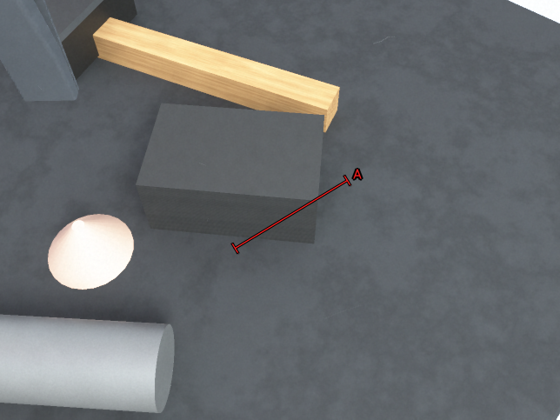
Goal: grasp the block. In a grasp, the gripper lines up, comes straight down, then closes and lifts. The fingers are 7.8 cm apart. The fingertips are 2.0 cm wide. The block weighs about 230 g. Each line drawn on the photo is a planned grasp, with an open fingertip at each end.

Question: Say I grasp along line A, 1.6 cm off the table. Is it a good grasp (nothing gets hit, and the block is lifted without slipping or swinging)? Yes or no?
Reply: No
